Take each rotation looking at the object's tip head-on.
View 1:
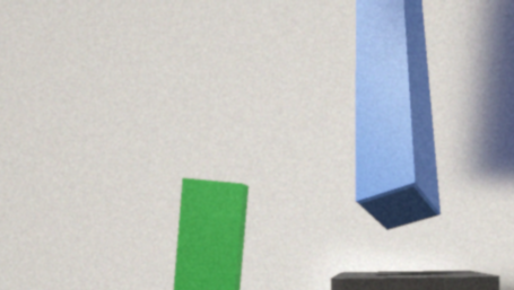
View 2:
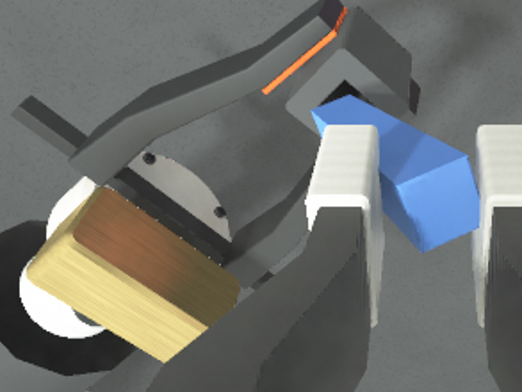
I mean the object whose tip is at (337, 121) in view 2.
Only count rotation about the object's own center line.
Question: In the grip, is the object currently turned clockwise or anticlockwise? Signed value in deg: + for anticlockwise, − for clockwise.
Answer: -19
